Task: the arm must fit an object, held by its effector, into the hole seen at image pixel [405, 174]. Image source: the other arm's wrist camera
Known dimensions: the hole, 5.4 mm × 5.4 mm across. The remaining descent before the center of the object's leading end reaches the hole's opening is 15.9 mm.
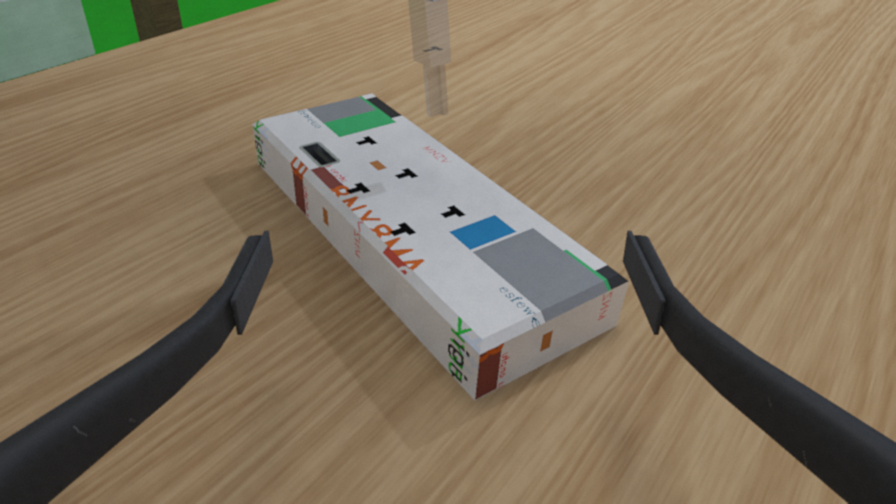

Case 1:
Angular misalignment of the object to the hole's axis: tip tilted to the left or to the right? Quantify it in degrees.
Right, 6°

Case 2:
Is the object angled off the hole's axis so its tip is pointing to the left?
No

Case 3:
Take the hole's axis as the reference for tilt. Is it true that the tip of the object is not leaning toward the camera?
No

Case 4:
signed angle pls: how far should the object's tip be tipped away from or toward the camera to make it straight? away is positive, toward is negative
+7°

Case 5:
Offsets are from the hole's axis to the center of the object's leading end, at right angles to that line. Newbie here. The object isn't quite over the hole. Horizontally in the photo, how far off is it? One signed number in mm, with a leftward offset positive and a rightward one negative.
-8.1 mm

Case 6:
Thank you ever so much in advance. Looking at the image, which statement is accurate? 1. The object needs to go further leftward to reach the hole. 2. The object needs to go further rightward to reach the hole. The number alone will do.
1

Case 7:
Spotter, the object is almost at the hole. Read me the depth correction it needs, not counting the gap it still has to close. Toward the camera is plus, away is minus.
+4.9 mm

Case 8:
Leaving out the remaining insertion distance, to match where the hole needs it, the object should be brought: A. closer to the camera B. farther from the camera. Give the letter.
A
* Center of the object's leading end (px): (436, 114)
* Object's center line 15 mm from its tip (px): (432, 57)
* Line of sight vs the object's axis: 71°
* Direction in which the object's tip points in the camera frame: [0.07, 0.86, 0.51]
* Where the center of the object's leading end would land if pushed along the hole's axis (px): (434, 166)
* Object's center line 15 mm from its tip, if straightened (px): (438, 59)
